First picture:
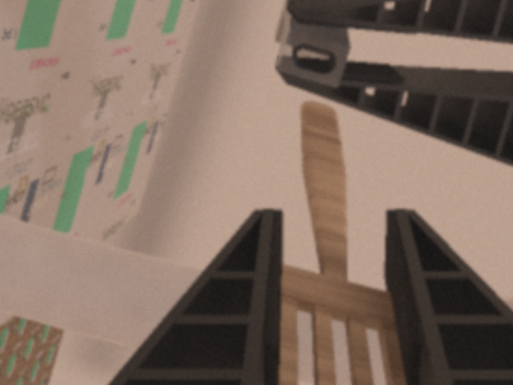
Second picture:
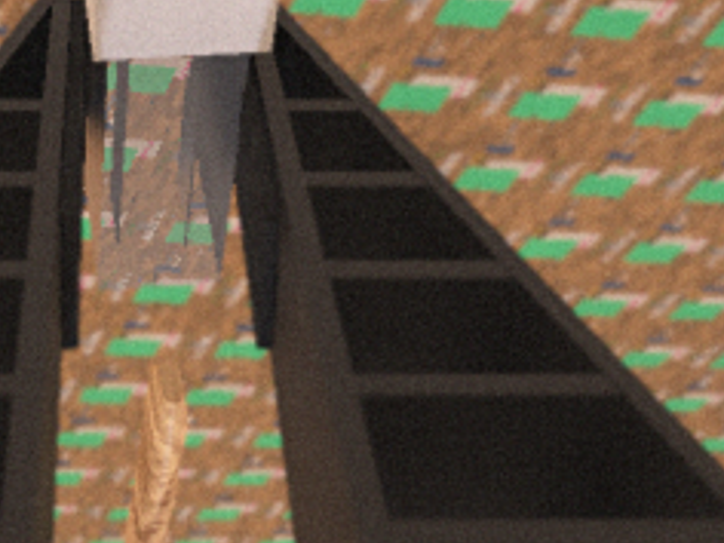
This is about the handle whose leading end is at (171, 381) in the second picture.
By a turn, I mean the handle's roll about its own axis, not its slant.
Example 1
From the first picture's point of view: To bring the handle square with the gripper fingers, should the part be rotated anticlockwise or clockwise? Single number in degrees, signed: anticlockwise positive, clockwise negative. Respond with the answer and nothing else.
17
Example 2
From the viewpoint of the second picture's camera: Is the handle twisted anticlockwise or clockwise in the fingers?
anticlockwise
